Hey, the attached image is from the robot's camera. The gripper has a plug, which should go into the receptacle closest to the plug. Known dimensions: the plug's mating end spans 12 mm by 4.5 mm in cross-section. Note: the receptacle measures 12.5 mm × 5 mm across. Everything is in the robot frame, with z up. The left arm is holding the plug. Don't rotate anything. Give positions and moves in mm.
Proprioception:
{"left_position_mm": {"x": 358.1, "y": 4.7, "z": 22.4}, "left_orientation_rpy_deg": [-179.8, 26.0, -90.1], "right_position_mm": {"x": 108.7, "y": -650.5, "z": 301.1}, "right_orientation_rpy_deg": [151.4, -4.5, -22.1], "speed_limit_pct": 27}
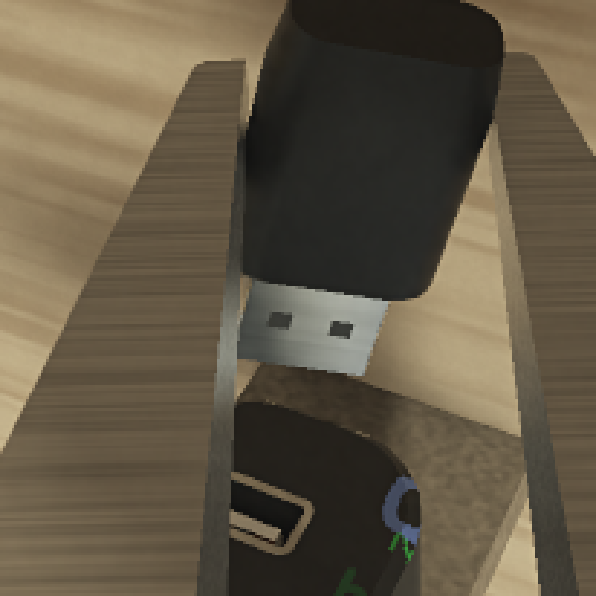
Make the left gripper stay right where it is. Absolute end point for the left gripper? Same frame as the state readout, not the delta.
{"x": 358.1, "y": 4.7, "z": 22.4}
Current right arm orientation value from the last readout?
[151.4, -4.5, -22.1]
